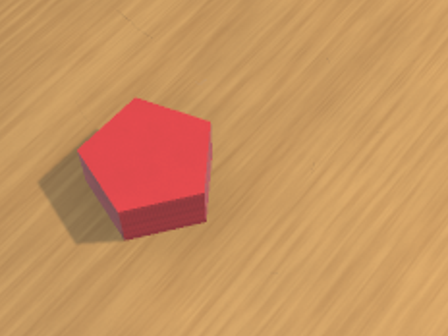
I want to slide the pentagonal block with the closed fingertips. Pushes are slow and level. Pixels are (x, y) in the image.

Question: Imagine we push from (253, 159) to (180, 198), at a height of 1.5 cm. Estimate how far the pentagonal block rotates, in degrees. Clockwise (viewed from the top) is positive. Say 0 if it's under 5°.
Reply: 36
